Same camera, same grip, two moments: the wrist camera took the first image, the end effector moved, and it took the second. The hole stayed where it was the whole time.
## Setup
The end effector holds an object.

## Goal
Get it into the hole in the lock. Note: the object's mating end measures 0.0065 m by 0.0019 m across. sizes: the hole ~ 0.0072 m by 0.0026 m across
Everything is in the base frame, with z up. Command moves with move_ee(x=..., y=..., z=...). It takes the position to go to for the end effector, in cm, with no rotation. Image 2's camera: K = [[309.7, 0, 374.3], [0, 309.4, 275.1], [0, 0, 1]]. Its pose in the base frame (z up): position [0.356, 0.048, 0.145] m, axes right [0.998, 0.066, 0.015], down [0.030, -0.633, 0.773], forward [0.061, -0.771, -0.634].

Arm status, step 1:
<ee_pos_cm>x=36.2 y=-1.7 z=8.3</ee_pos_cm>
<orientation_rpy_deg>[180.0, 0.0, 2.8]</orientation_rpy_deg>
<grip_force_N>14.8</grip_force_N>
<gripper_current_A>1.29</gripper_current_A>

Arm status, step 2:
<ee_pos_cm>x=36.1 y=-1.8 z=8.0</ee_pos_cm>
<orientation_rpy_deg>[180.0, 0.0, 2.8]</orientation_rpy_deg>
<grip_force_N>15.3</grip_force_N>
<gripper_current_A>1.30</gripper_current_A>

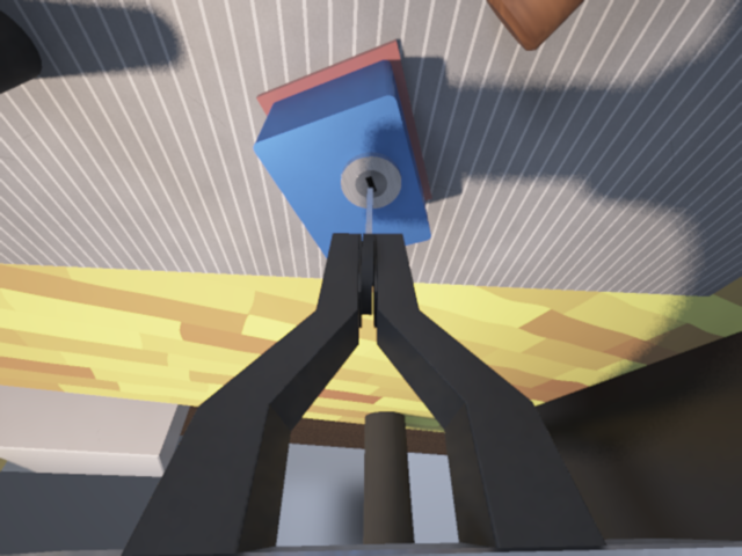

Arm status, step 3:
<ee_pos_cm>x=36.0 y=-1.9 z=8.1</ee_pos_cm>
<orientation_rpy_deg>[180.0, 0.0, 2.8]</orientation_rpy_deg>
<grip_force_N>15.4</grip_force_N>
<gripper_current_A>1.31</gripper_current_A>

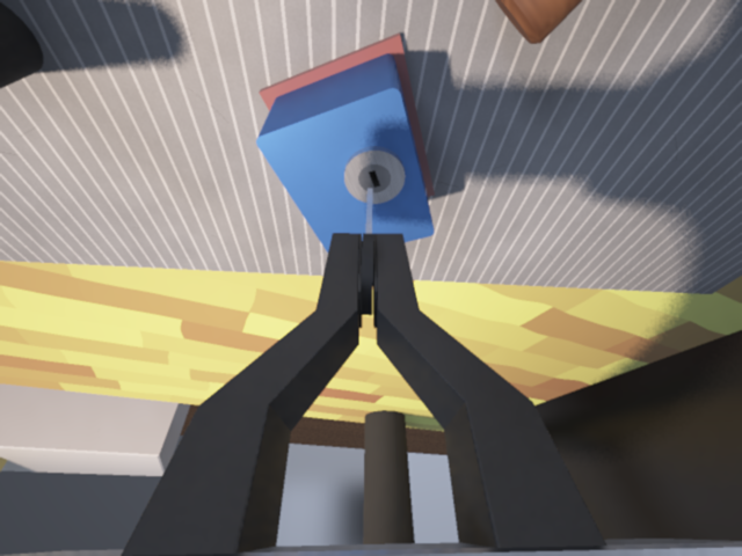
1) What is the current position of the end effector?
x=36.0 y=-1.9 z=8.1
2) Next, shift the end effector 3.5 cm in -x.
move_ee(x=32.5, y=-1.9, z=8.1)
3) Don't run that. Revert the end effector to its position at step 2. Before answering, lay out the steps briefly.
Now at x=36.0 y=-1.9 z=8.1
Move by x=0.1 y=0.1 z=-0.1
x: 36.0 + 0.1 = 36.1
y: -1.9 + 0.1 = -1.8
z: 8.1 - 0.1 = 8.0
So: move_ee(x=36.1, y=-1.8, z=8.0)
